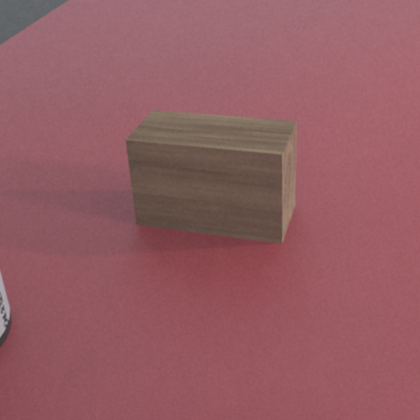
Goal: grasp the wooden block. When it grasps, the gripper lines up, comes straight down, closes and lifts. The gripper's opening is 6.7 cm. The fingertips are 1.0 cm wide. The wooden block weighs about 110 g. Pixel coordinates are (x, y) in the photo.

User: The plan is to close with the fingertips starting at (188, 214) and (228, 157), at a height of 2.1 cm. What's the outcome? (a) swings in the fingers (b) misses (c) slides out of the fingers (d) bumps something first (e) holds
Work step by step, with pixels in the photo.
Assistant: Way in: clear.
The fingers overlap it by 3.4 cm from their tips.
Width at the pads: 4.2 cm
Once gripped, the pads press on it about 5° from head-on.
Weight: about 110 g
Center of mass: (214, 174), 0.3 cm horizontally from the middle of where it's gripped
The pads can hold that.
Answer: e
